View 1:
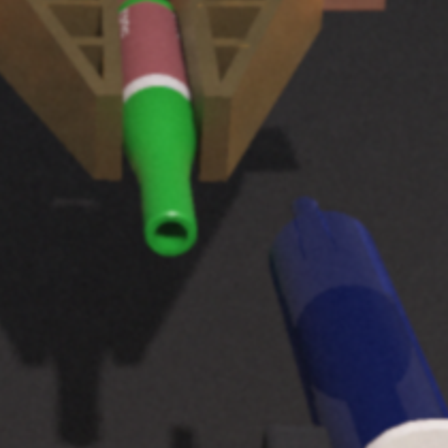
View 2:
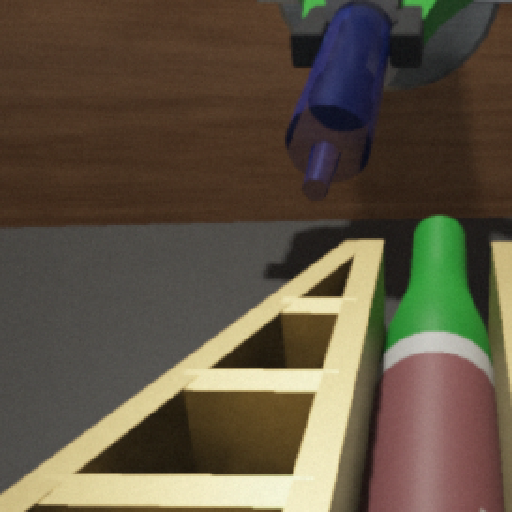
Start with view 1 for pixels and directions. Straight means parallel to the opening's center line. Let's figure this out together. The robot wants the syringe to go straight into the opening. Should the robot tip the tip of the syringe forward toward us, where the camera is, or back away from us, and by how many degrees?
Forward toward us, 6 degrees.
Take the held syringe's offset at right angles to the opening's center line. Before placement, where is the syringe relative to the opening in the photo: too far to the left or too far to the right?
It's too far to the right.
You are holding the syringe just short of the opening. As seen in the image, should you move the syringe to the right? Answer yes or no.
No
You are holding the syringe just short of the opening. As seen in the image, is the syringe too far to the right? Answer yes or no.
Yes
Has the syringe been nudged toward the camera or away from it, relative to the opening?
Toward it
